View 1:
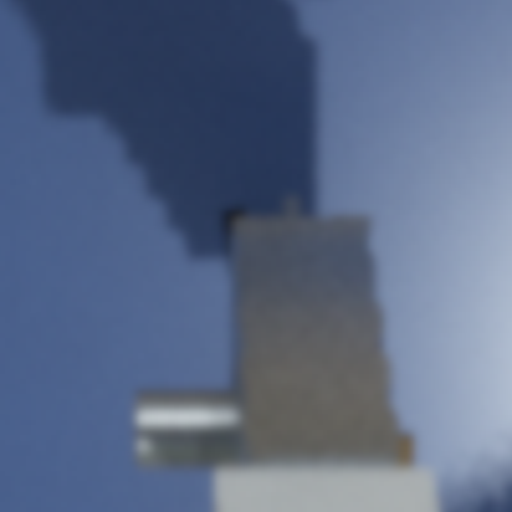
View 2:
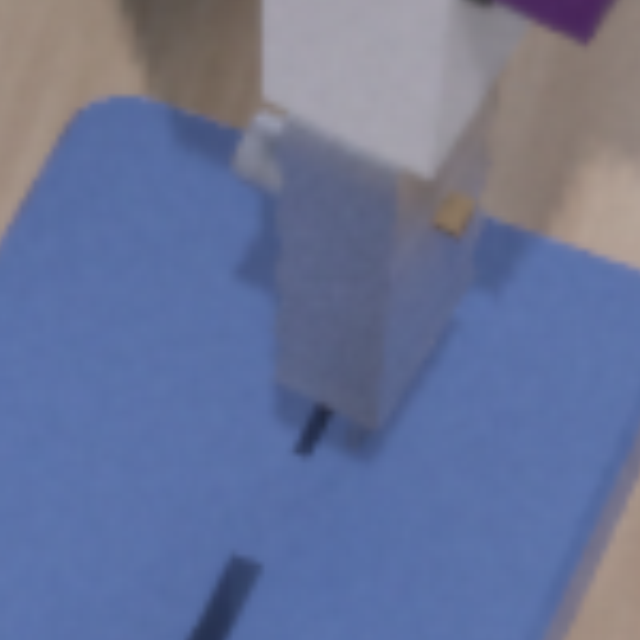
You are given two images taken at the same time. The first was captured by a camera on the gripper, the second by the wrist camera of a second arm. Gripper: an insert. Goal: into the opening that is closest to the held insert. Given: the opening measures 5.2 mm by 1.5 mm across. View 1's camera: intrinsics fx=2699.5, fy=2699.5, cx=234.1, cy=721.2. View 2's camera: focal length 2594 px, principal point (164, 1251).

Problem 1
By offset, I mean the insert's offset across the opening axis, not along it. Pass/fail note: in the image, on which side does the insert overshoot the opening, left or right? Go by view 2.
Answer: Right

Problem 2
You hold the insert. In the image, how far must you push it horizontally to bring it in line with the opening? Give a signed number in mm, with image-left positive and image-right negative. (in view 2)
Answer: +3.8 mm

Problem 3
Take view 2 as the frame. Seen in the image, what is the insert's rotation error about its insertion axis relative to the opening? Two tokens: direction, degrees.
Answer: clockwise 6.7

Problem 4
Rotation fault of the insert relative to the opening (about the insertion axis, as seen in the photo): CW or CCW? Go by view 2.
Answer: CW

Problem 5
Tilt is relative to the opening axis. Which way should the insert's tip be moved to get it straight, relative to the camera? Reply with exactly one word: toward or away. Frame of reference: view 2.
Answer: toward

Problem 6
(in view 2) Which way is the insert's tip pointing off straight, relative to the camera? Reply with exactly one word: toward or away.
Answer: away

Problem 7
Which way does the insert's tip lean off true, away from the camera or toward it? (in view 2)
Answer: Away
